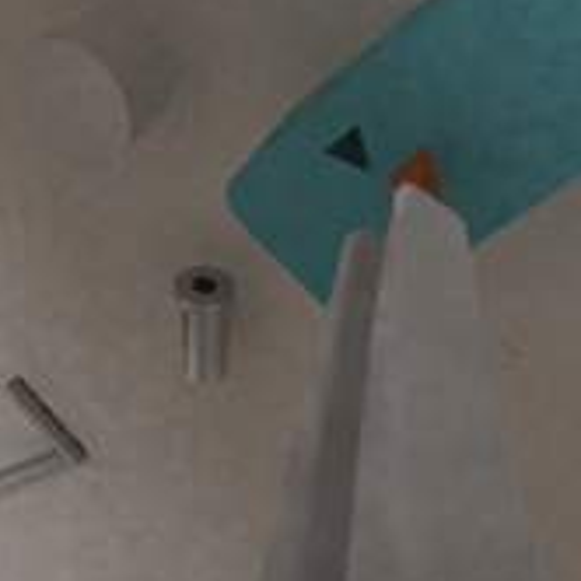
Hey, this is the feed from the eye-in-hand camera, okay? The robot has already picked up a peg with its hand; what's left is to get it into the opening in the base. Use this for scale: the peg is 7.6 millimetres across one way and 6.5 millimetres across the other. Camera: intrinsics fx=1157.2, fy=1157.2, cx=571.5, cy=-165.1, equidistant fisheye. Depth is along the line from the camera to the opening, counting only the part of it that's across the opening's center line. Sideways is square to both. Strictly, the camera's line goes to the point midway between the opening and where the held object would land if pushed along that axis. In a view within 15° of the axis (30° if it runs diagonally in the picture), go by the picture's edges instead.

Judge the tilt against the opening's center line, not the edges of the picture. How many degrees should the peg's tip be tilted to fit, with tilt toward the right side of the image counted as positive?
15°
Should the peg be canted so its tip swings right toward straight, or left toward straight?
Right
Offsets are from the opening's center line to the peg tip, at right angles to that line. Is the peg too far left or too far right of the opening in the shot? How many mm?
Right, 9.5 mm
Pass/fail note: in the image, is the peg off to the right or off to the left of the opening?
Off to the right
